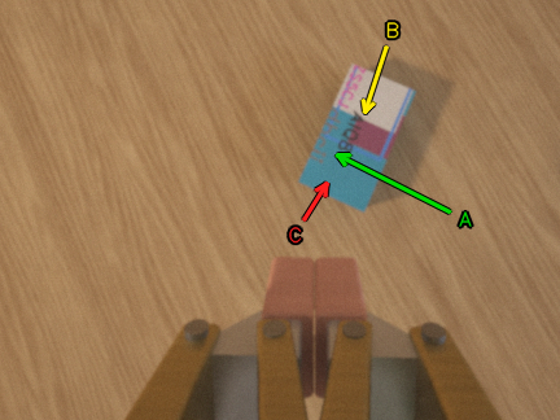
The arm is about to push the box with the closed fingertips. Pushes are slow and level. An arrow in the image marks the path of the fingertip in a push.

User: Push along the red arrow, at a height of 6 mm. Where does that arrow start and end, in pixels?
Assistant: From (304, 219) to (326, 184)

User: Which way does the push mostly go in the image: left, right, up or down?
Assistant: up

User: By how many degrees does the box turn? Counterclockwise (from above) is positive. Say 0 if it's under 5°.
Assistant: 0
